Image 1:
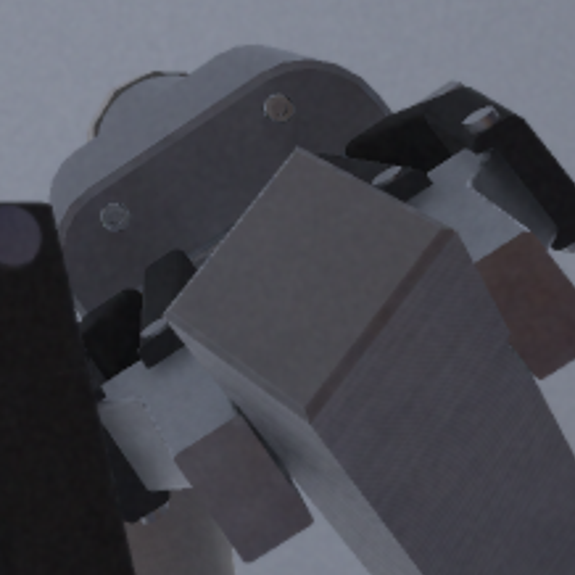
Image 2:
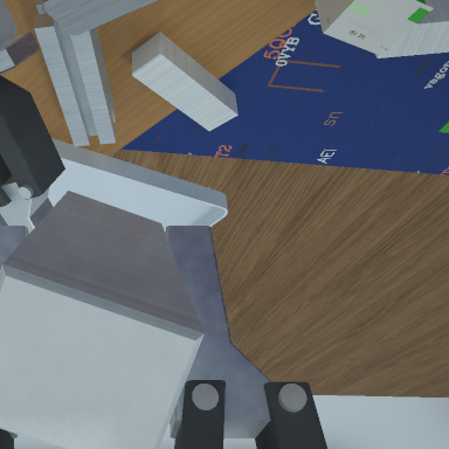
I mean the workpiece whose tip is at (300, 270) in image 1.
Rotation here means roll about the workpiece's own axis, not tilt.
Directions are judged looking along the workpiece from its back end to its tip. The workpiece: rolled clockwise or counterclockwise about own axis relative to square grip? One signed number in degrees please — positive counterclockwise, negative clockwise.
-20

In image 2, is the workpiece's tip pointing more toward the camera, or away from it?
Away

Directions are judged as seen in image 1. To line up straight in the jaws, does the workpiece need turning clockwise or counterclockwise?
Clockwise
